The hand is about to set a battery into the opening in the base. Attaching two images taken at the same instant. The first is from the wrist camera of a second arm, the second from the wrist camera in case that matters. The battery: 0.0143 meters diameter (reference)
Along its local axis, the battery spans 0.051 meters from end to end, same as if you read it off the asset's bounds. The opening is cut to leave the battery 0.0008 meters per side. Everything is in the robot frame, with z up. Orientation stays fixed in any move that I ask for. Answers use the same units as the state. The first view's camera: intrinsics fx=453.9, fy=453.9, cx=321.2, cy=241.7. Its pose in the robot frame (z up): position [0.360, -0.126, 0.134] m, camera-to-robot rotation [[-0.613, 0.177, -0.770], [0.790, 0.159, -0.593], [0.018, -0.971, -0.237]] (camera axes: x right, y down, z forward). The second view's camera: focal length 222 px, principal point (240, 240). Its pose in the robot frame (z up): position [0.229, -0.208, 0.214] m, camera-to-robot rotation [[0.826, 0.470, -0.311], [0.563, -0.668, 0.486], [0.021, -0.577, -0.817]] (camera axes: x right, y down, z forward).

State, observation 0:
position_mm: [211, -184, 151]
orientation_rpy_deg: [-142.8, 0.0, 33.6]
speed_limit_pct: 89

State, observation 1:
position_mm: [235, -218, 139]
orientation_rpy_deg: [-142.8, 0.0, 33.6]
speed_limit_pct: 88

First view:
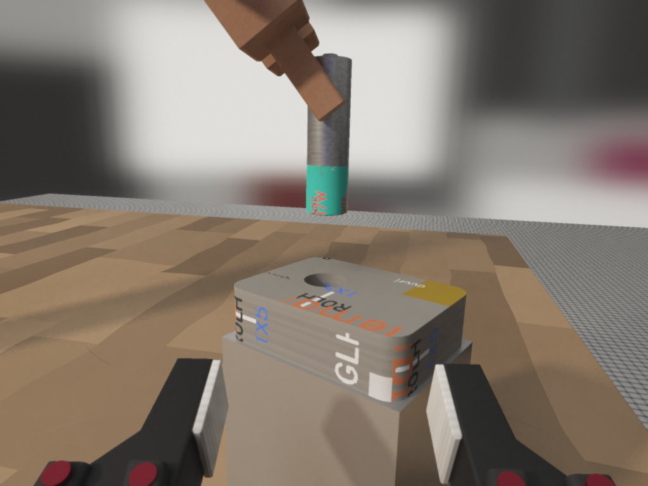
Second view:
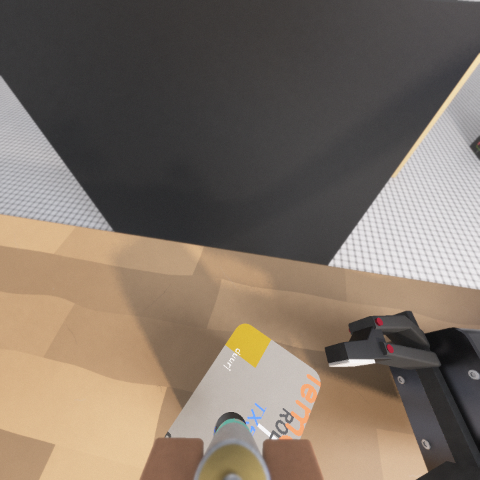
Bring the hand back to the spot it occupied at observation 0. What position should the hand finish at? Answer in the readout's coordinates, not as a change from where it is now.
[211, -184, 151]
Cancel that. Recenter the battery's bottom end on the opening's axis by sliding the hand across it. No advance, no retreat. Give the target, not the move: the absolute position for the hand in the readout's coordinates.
[234, -219, 139]
